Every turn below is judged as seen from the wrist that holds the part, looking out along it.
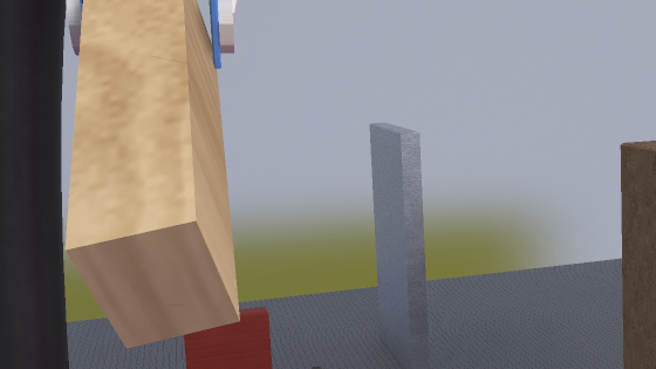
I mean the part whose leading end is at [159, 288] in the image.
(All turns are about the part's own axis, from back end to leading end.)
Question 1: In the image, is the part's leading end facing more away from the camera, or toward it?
toward
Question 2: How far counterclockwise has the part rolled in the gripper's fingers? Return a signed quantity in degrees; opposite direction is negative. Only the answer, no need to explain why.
-12
